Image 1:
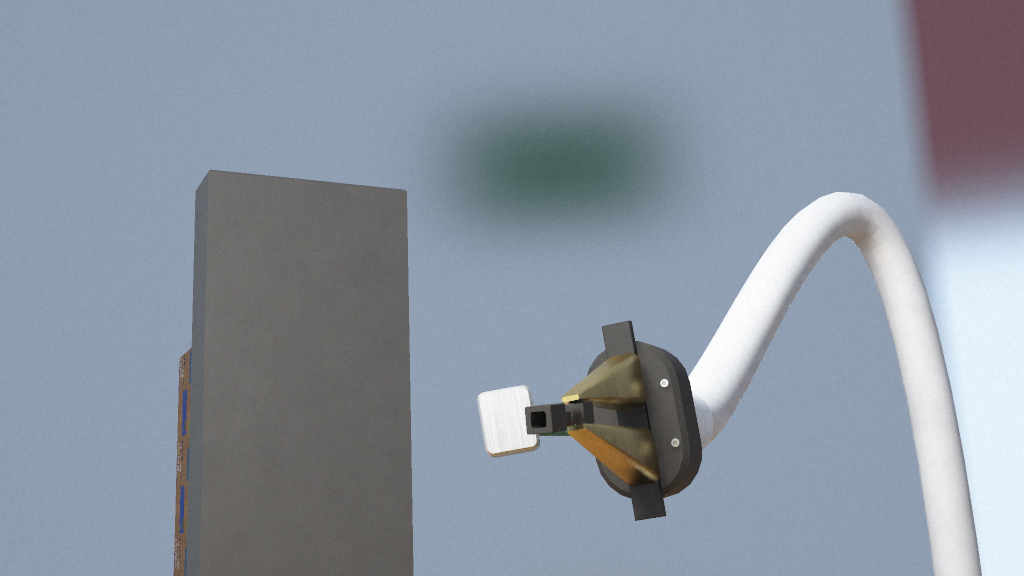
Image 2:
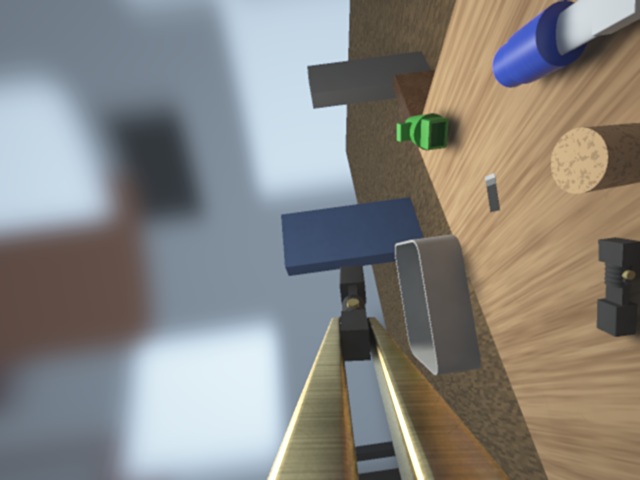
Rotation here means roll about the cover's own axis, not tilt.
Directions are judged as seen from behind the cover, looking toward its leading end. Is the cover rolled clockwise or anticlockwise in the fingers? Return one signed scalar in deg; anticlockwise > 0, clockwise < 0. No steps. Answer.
6

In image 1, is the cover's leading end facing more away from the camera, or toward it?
Toward

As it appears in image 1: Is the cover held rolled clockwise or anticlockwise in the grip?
Clockwise
